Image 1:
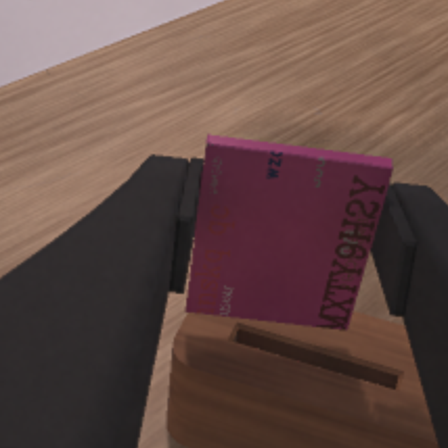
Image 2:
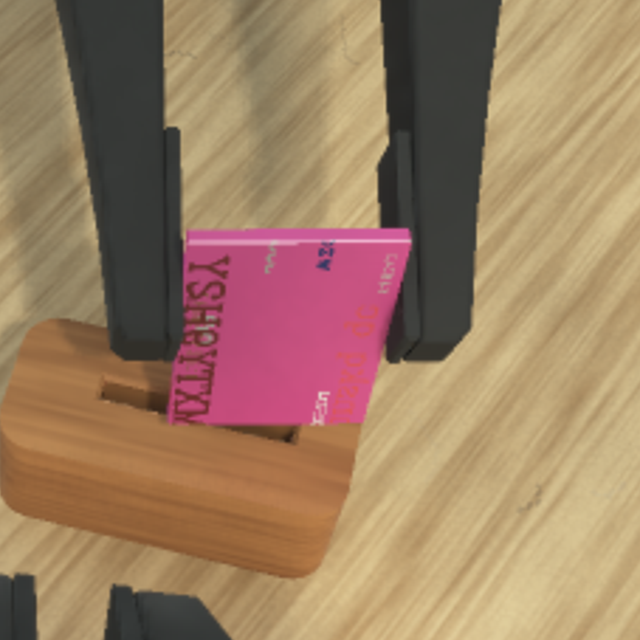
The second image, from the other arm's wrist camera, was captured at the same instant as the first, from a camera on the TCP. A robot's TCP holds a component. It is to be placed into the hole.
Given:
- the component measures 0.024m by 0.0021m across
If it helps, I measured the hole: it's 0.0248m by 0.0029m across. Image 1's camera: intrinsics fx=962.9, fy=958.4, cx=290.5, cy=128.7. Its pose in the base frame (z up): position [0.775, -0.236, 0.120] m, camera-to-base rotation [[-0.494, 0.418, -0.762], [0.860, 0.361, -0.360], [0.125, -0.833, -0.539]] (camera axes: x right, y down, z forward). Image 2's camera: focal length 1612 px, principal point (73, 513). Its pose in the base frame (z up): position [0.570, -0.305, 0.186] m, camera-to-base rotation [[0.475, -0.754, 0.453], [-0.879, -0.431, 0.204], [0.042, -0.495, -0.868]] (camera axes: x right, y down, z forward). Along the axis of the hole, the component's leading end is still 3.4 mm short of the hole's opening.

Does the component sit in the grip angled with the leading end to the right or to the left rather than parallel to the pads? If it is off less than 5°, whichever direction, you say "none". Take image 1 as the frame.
none
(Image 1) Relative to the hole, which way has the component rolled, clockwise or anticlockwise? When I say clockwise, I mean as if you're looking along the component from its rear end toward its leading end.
Anticlockwise
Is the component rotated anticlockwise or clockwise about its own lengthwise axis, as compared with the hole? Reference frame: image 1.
Anticlockwise
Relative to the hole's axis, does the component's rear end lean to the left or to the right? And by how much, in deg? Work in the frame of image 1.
Right, 2°
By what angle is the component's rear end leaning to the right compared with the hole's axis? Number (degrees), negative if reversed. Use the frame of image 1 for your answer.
2
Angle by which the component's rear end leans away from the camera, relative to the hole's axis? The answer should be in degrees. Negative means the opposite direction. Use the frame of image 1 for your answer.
-5
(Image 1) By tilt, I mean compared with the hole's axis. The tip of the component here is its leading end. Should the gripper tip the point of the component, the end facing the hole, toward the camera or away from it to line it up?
Toward the camera
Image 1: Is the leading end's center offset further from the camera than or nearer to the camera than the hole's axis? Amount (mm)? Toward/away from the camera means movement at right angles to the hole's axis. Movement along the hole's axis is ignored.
Further, 3 mm
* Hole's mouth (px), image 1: (315, 355)
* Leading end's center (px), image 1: (266, 316)
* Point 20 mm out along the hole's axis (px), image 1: (336, 252)
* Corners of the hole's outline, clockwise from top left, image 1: (238, 325), (399, 373), (396, 387), (232, 338)
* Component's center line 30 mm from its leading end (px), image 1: (298, 162)
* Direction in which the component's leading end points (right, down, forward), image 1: [-0.15, 0.78, 0.60]
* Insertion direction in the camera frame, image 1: [-0.12, 0.83, 0.54]
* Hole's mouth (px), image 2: (198, 409)
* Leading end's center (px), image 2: (265, 418)
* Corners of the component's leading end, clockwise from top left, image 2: (167, 412), (361, 410), (363, 424), (168, 425)
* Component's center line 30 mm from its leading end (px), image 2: (296, 247)
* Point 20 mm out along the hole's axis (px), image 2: (217, 313)
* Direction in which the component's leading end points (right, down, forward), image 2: [-0.02, 0.57, 0.82]
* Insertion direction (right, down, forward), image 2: [-0.04, 0.50, 0.87]
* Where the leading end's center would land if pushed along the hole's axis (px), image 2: (261, 433)
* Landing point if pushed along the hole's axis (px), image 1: (264, 333)
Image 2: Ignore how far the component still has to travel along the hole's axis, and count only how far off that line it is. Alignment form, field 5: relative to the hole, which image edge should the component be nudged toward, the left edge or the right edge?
Left edge
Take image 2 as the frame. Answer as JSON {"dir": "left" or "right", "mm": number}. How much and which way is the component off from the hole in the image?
{"dir": "right", "mm": 8}
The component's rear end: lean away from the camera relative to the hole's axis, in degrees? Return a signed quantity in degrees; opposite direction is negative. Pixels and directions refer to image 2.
4
